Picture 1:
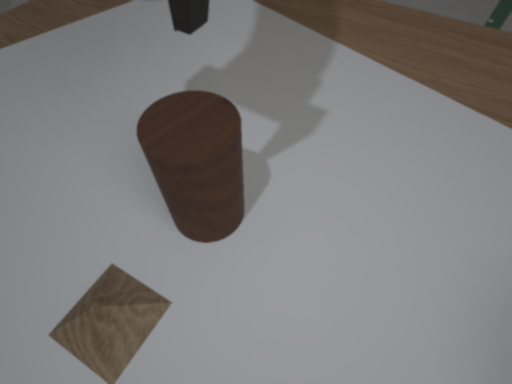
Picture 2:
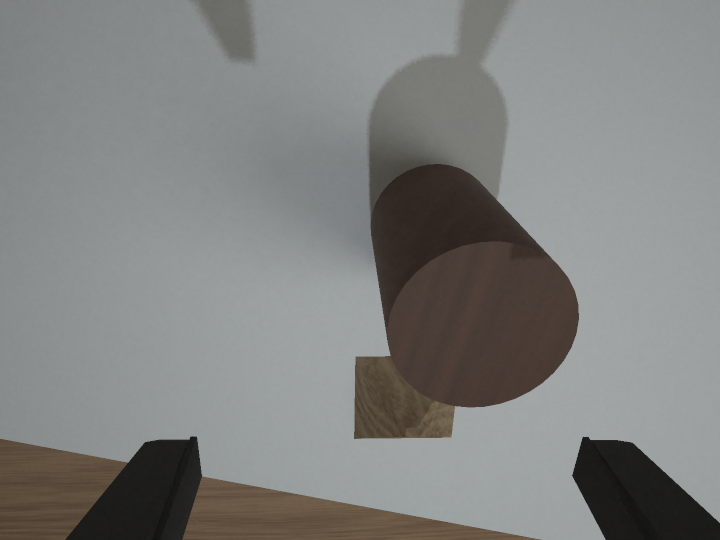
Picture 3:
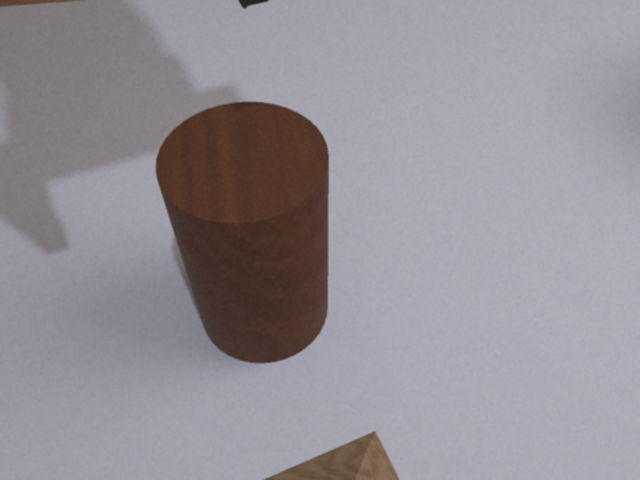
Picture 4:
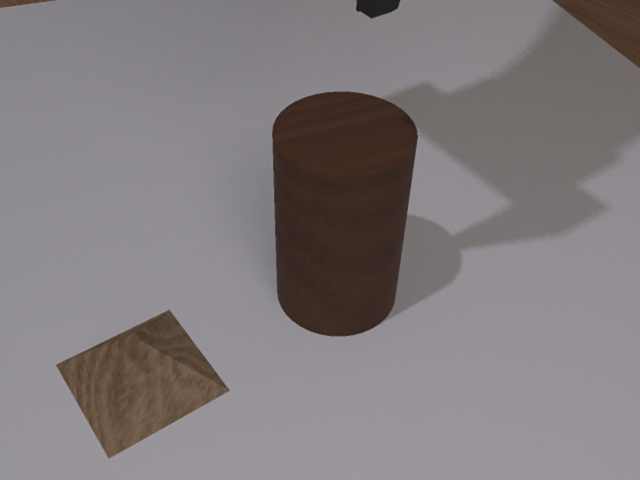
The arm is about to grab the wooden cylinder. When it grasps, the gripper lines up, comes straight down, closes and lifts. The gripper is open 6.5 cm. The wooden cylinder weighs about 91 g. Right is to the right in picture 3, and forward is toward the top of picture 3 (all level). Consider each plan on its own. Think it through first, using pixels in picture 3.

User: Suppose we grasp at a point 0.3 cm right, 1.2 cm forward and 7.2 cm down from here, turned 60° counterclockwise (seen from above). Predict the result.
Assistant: Open fingertips: (145, 291) and (203, 139)
Their height above the table: 5.4 cm
Way in: clear.
The fingers overlap it by 2.6 cm from their tips.
They meet a corner or a slope.
That's too steep for friction to hold.
Answer: It slips out as the fingers close.

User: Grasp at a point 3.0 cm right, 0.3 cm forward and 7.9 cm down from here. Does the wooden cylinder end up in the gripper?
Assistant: Open fingertips: (162, 273) and (353, 212)
Their height above the table: 4.7 cm
Way in: clear.
The fingers overlap it by 3.3 cm from their tips.
Width at the pads: 4.8 cm
Once gripped, the pads press on it about 5° from head-on.
Weight: about 91 g
Center of mass: (255, 242), 0.6 cm horizontally from the middle of where it's gripped
The pads can hold that.
Answer: Yes
